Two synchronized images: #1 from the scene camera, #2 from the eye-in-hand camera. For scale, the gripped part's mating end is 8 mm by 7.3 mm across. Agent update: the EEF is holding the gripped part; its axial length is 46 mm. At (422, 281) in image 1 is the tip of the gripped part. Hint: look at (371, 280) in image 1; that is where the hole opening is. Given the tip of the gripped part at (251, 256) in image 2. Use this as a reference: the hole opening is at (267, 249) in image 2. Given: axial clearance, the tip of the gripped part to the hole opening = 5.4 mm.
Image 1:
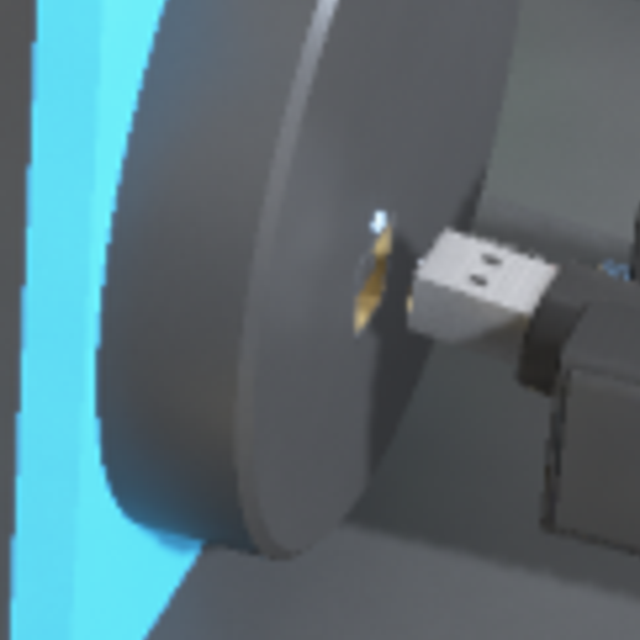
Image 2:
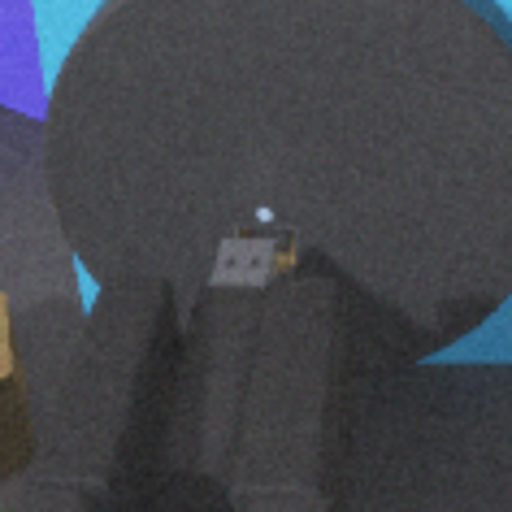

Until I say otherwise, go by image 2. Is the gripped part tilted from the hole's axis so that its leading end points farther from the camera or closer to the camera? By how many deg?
6° closer
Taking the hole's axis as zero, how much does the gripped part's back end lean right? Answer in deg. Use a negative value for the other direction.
-1
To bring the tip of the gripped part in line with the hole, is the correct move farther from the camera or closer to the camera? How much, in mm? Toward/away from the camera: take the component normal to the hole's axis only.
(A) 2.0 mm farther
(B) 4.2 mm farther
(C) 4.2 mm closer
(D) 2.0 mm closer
A
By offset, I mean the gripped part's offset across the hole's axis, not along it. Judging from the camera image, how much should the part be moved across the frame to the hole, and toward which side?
2.2 mm toward the right
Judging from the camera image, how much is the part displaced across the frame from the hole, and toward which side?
2.2 mm toward the left
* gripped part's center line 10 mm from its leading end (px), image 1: (521, 315)
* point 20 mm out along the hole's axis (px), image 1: (574, 329)
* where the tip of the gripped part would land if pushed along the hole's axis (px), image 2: (256, 236)
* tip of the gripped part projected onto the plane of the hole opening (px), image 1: (367, 268)
